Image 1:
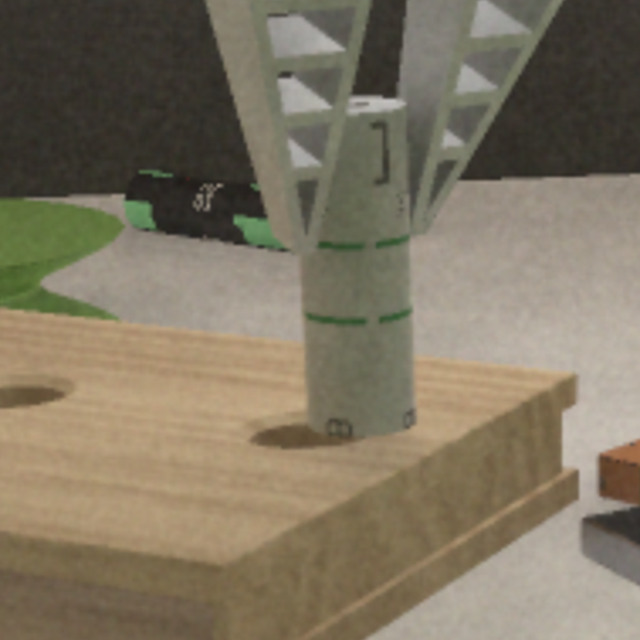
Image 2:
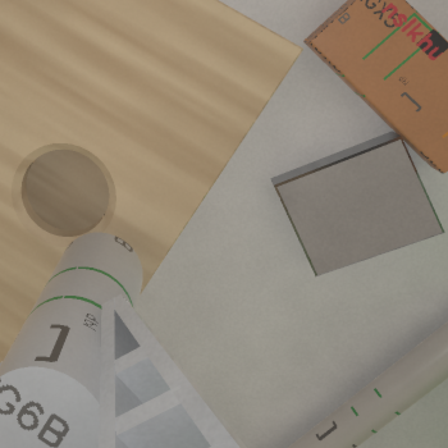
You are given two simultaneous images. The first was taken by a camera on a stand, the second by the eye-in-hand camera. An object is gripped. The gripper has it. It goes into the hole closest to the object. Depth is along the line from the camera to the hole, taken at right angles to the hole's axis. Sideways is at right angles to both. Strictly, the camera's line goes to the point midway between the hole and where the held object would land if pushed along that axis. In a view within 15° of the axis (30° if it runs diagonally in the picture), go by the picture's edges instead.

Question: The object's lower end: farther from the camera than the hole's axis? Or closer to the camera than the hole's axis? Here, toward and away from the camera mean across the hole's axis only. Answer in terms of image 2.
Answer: farther
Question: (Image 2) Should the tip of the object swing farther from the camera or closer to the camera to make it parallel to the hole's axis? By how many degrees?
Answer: 0°
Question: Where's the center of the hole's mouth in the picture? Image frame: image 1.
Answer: [308, 429]
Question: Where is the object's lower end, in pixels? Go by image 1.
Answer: [361, 422]
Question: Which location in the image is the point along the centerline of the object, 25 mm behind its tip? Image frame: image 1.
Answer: [356, 288]
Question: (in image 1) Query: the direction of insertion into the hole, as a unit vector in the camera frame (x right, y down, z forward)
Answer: [0.00, 0.95, 0.31]
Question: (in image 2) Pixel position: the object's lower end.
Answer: [100, 272]
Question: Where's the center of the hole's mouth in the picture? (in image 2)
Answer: [62, 195]
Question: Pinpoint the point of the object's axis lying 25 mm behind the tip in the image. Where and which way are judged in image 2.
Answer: [82, 323]
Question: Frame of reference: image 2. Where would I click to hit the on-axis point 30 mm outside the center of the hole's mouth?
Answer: [31, 237]
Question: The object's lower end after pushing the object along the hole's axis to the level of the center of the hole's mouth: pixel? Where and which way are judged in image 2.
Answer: [104, 263]
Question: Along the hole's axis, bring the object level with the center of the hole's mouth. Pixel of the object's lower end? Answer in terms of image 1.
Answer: [363, 452]
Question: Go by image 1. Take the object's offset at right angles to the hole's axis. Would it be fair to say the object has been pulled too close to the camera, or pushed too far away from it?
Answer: pulled
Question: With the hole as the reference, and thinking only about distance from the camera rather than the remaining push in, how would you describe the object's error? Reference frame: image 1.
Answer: Closer to the camera than the target
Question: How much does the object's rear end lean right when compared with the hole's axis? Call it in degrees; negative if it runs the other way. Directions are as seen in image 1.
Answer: 0
